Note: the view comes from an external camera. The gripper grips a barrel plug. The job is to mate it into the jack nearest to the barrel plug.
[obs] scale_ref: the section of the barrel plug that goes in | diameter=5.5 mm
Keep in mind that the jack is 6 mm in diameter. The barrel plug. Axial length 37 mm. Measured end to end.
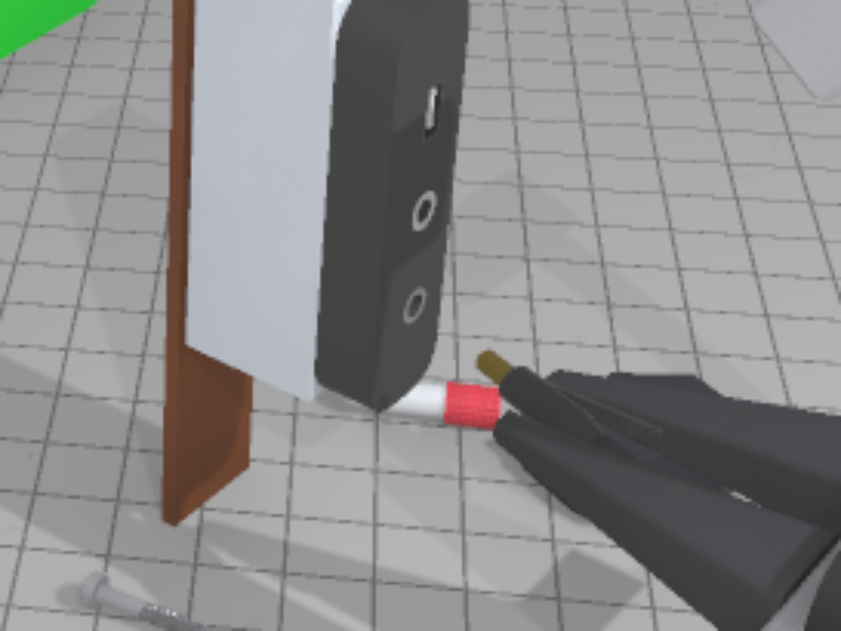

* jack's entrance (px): (414,305)
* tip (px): (482,358)
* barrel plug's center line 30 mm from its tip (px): (573,428)
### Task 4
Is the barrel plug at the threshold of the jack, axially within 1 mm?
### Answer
no
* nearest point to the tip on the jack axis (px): (501,341)
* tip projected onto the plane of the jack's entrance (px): (396,321)
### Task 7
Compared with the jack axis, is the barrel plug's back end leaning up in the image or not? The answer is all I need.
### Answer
no
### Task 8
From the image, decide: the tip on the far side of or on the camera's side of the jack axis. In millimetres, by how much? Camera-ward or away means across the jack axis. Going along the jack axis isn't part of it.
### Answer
camera's side, 6.0 mm
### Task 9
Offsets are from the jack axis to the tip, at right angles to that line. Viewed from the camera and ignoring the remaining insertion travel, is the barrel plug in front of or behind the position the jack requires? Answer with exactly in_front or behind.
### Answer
in_front
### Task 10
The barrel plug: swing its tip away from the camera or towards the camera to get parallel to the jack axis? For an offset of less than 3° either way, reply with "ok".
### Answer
towards
